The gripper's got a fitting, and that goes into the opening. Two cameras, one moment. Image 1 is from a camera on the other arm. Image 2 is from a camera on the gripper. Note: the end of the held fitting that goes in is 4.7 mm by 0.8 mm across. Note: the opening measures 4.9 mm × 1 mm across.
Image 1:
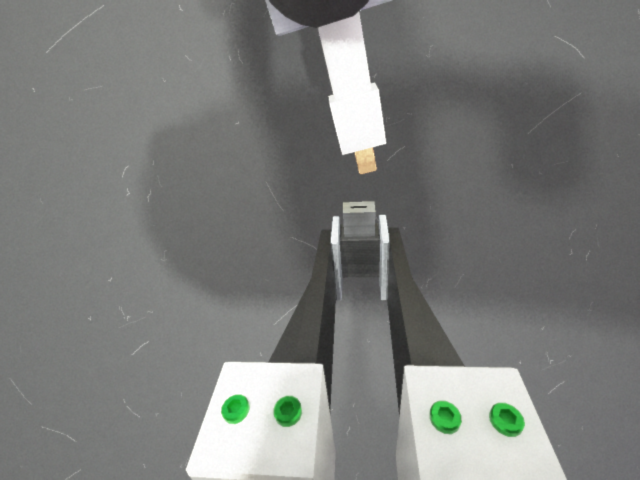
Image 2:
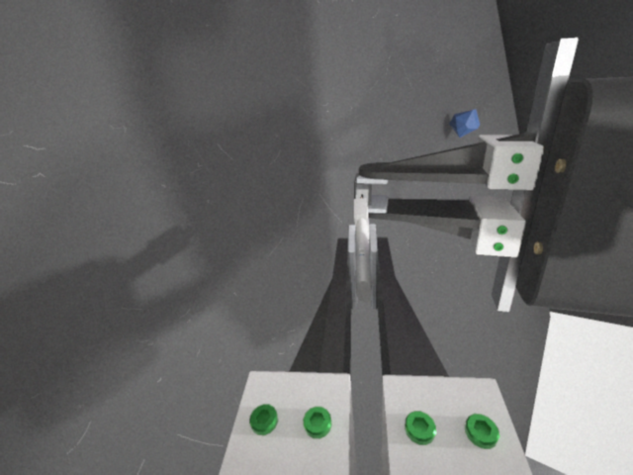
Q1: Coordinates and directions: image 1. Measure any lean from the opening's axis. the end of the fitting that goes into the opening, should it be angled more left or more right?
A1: left
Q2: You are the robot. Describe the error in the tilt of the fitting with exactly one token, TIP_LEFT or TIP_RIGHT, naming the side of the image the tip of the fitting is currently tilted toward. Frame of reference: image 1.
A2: TIP_RIGHT
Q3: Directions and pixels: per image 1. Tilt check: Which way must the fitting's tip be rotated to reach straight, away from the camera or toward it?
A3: The tip must be rotated 3° toward the camera.
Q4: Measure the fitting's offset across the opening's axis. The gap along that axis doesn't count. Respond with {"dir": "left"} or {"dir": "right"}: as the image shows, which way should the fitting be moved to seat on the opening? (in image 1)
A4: {"dir": "left"}
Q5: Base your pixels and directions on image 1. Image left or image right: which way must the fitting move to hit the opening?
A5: Image left
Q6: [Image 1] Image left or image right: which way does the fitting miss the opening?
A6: Image right
